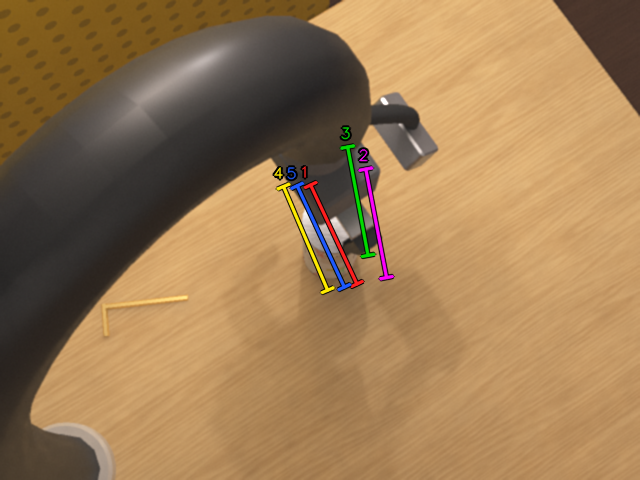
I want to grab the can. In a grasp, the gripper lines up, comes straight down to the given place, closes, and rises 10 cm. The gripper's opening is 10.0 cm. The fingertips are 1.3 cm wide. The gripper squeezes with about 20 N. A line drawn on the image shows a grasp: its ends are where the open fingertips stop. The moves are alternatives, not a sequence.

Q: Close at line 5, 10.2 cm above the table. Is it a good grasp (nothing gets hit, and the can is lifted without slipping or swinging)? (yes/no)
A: yes

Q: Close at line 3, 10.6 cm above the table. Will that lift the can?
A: No.

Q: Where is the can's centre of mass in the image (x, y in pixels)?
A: (331, 238)

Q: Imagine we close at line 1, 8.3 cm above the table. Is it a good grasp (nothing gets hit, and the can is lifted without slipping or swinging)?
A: Yes
